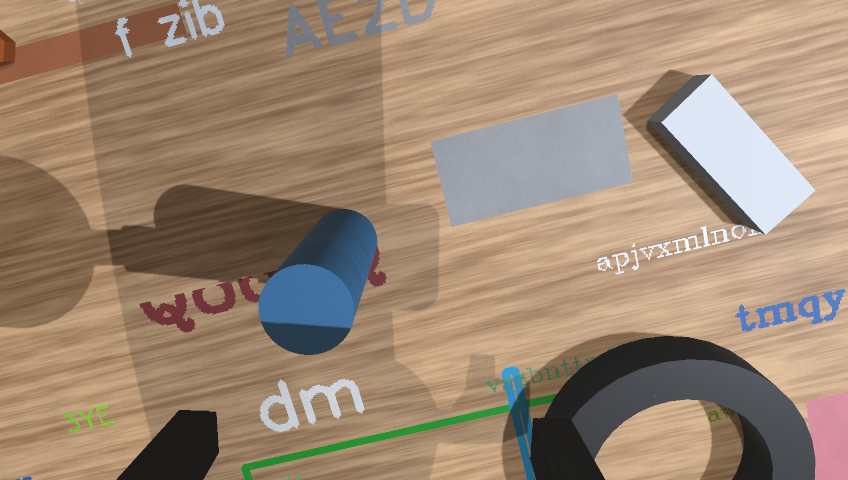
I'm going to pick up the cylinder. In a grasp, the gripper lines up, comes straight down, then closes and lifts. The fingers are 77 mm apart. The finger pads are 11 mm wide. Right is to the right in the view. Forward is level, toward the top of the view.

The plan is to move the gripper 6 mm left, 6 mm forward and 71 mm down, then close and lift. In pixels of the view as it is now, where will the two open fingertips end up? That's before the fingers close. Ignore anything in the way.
[265, 310] and [480, 314]

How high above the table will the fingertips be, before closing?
42 mm

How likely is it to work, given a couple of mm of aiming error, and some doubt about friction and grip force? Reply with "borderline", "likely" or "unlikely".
unlikely
